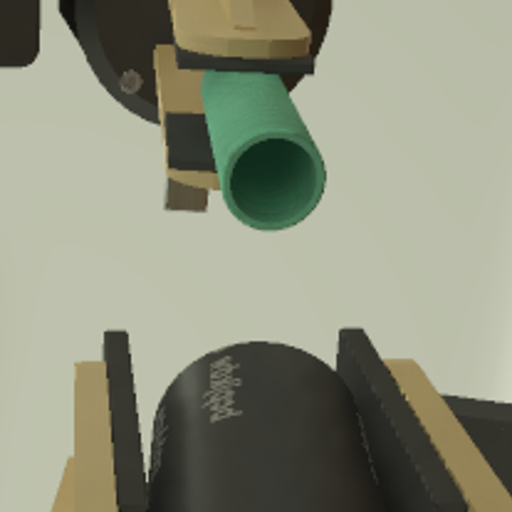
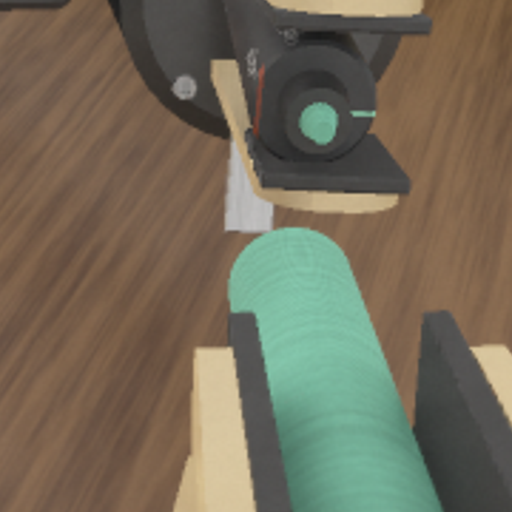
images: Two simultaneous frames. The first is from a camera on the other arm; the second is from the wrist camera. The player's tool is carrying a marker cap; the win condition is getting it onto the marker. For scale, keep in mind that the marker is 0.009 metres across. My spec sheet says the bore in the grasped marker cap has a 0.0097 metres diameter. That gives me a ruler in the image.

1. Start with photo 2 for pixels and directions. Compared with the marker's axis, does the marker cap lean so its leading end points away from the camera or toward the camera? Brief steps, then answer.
Leading end at (290,285)
30 mm back along its center line: (323,416)
If it were straight, that would be at (322,431)
The difference has a component of 14.3 px toward the camera
At about 11.42 px/mm, that's 14.3 / 11.42 = 1.3 mm
Its tail end leans asin(1.3 / 30) = 2° that way, so its leading end points away from the camera
Answer: Away
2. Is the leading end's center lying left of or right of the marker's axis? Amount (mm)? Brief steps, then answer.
Leading end at (290,285), marker at (322,132)
Gap along the axis ≈ 40.8 mm
Pushed straight on, it lands at (261,157)
Its miss has a component of 66.1 px left
Scale that way ≈ 8.59 px/mm
Offset = 66.1 / 8.59 = 7.7 mm
Answer: 7.7 mm left
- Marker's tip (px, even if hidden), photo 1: (250,376)
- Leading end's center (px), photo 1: (273,181)
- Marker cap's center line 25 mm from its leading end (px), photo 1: (256,133)
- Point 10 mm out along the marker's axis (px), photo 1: (247,335)
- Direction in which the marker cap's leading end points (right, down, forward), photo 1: [-0.09, 0.45, -0.89]
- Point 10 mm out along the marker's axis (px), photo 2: (332,158)
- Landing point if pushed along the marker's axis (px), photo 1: (295,301)
